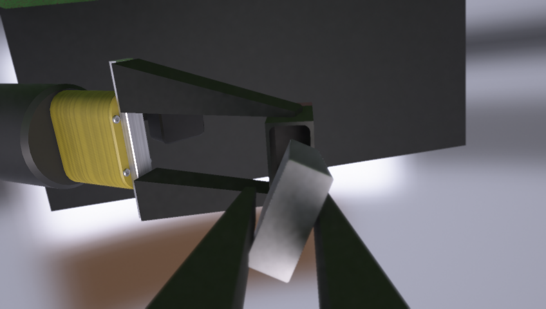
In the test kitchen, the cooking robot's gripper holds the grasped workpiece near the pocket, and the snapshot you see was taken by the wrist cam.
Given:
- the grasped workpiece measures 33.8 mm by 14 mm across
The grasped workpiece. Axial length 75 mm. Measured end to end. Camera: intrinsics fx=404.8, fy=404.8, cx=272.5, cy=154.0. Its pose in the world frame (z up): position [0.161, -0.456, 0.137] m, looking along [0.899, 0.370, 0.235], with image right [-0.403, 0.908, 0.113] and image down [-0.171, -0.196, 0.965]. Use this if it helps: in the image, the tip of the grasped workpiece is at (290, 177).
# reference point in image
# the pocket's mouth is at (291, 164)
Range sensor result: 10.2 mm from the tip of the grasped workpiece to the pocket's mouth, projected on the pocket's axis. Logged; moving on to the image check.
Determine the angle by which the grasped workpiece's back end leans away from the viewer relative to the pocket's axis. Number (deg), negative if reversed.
-13
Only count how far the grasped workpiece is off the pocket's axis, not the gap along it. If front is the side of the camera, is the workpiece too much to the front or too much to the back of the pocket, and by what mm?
Too much to the back, 2.5 mm.
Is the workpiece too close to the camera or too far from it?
Too far
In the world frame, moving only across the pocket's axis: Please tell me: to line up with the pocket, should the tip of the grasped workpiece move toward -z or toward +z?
-z
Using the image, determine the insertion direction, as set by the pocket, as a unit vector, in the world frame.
[0.87, 0.48, -0.09]
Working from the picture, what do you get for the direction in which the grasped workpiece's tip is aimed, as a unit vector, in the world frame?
[0.89, 0.44, 0.13]
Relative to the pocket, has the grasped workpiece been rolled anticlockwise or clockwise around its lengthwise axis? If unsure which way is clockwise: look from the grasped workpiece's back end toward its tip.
Clockwise
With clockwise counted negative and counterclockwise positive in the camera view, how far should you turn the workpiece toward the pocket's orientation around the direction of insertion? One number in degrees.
+25°
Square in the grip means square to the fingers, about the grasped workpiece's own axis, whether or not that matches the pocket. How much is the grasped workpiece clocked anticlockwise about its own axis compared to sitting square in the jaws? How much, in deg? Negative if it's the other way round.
-21
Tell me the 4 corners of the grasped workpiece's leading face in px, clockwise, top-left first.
(290, 138), (318, 150), (290, 215), (263, 204)
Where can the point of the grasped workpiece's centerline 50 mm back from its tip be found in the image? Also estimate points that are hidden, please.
(289, 202)
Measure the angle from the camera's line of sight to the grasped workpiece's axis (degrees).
10°
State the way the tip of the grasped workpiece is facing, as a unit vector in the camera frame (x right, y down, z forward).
[0.05, -0.12, 0.99]
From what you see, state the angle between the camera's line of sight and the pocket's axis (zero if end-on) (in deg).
21°
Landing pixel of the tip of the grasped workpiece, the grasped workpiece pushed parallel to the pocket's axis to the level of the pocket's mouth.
(291, 169)
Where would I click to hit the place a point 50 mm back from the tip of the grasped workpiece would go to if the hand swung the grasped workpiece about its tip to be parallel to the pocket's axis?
(286, 231)
